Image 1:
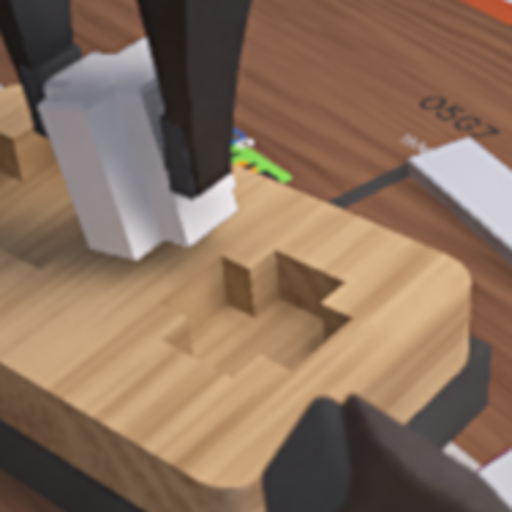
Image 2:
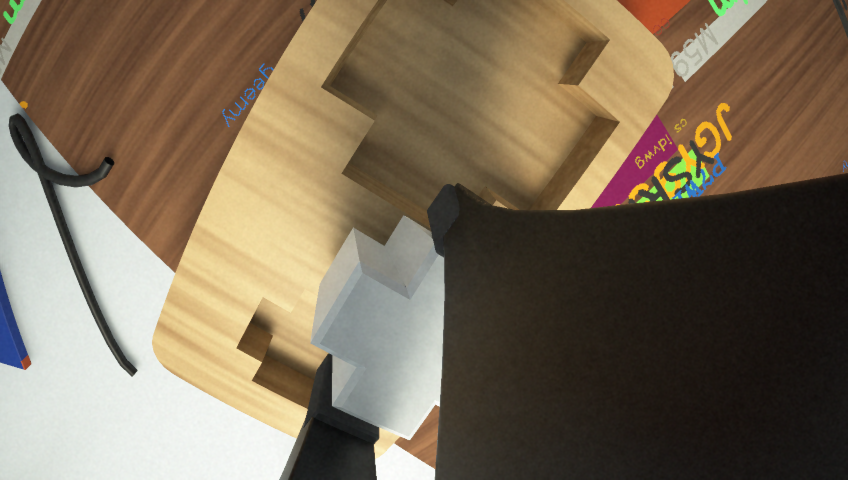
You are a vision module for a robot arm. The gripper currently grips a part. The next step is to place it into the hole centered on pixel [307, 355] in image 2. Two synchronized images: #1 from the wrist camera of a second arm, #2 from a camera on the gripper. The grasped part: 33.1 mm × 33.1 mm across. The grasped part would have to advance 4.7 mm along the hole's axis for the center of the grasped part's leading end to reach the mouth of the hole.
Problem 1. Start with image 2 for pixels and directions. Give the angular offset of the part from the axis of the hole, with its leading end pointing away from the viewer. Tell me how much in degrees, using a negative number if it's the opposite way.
12
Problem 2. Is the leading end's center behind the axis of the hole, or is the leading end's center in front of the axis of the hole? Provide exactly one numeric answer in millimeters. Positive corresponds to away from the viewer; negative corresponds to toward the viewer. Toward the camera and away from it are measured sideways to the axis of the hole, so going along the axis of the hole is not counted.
-28.7
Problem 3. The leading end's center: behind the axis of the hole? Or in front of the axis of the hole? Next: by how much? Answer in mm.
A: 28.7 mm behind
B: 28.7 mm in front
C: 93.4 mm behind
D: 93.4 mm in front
B
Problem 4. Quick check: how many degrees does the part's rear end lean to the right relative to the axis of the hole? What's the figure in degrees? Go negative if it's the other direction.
5
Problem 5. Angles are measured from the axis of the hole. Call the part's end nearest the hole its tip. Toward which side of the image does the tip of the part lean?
Left
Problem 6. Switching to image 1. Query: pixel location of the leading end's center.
(164, 221)
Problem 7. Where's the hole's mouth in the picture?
(254, 310)
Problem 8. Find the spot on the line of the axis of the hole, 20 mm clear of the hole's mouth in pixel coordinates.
(246, 235)
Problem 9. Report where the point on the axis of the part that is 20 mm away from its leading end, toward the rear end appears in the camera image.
(139, 144)
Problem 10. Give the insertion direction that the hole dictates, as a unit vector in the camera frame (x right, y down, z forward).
[0.07, 0.65, 0.75]
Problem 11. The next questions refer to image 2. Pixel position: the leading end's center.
(394, 288)
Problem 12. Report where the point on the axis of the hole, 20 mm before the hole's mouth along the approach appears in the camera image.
(294, 402)
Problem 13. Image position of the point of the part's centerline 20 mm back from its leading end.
(406, 315)
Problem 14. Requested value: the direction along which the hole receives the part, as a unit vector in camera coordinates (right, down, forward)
[-0.06, -0.36, 0.93]
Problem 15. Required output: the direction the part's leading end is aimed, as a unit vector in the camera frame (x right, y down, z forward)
[-0.18, -0.17, 0.97]
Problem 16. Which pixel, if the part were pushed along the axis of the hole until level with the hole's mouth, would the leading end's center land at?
(394, 280)
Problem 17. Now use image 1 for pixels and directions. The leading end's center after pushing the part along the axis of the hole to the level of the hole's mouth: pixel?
(167, 237)
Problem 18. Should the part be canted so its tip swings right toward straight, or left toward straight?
Left
